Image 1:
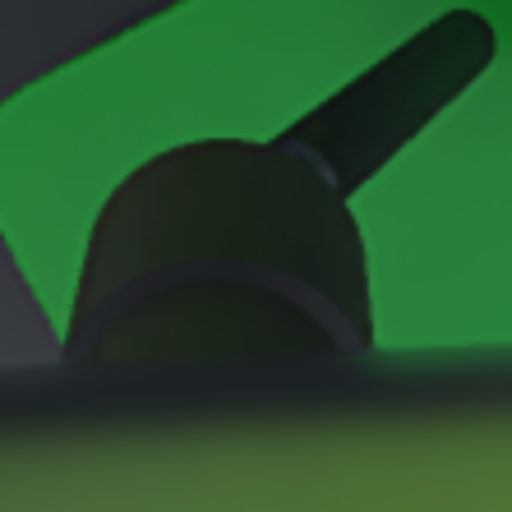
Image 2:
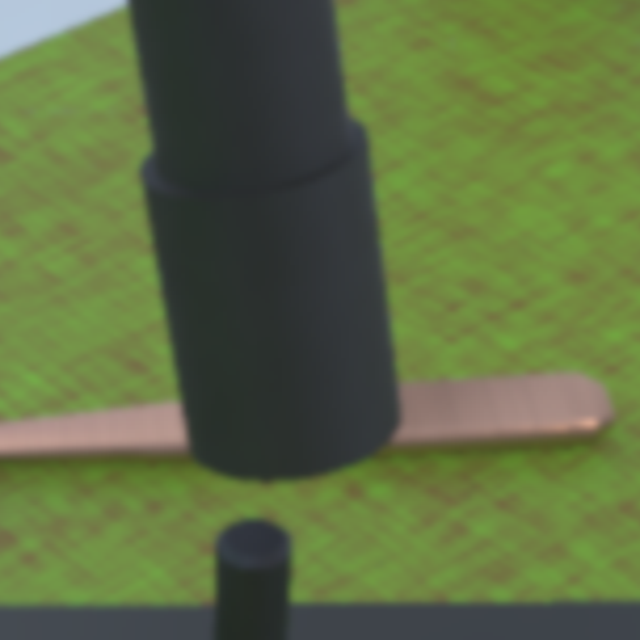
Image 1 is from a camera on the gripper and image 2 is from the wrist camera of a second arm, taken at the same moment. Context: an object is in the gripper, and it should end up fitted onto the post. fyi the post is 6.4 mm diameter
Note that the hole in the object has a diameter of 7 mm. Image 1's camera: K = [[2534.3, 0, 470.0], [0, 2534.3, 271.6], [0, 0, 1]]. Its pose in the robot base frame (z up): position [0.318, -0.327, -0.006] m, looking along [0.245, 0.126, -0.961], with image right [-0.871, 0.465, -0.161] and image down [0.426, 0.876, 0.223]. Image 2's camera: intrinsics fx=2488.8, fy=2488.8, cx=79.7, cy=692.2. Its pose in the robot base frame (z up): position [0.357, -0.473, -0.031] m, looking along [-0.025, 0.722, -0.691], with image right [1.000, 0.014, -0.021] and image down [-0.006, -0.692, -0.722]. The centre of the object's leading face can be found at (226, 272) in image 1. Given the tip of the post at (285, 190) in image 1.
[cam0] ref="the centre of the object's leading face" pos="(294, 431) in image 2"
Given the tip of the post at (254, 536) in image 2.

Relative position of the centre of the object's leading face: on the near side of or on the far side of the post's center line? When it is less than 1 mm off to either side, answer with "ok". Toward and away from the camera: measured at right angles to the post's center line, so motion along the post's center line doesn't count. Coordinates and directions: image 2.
Far side
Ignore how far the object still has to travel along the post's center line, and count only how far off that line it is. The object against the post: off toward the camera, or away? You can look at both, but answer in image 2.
away
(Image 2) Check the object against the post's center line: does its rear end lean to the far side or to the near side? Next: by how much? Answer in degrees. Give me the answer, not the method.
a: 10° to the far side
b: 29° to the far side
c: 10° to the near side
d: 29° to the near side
a
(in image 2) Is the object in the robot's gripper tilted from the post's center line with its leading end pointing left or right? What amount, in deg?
10° right
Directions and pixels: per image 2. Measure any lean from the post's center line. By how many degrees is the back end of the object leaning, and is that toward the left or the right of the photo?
10°, toward the left.
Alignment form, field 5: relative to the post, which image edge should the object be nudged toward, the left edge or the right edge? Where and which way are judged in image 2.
Left edge
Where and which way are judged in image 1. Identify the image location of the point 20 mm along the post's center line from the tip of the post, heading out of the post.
(204, 257)
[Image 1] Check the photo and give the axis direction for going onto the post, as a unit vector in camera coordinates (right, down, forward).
[0.16, -0.22, 0.96]
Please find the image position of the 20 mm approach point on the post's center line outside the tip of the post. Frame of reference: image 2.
(261, 337)
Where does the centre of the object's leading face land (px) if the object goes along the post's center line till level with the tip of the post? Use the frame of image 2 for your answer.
(290, 518)
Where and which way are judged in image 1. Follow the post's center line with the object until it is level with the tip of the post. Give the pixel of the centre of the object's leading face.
(261, 241)
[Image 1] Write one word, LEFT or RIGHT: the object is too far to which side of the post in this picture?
LEFT
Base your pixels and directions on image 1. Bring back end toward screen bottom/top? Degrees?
Toward screen top, 5°
